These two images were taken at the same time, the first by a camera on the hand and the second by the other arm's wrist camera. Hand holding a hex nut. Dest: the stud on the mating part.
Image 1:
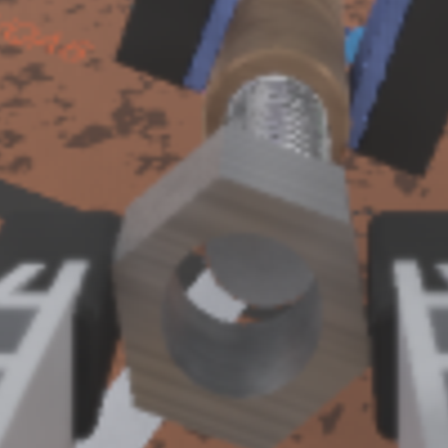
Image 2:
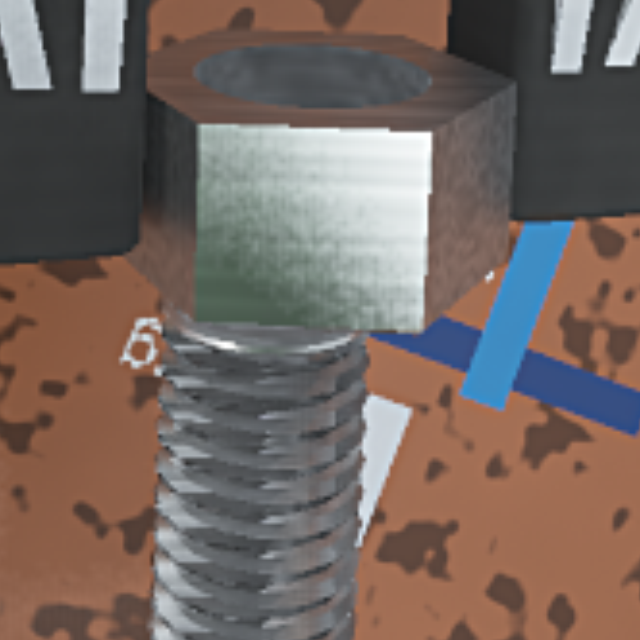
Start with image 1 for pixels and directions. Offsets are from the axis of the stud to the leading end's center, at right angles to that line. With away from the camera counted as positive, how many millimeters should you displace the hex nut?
1.1 mm
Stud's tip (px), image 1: (266, 246)
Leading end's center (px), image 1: (246, 248)
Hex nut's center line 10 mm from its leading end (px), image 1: (242, 313)
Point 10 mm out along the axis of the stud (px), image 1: (262, 312)
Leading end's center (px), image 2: (305, 254)
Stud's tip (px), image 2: (267, 298)
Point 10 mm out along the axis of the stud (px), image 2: (275, 121)
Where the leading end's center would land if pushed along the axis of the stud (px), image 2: (303, 304)
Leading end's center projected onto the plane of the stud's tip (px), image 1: (248, 232)
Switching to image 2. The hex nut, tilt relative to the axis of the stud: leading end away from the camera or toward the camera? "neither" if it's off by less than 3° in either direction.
neither
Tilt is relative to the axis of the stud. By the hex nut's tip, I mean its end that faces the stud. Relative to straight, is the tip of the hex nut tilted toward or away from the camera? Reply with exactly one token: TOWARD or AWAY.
AWAY
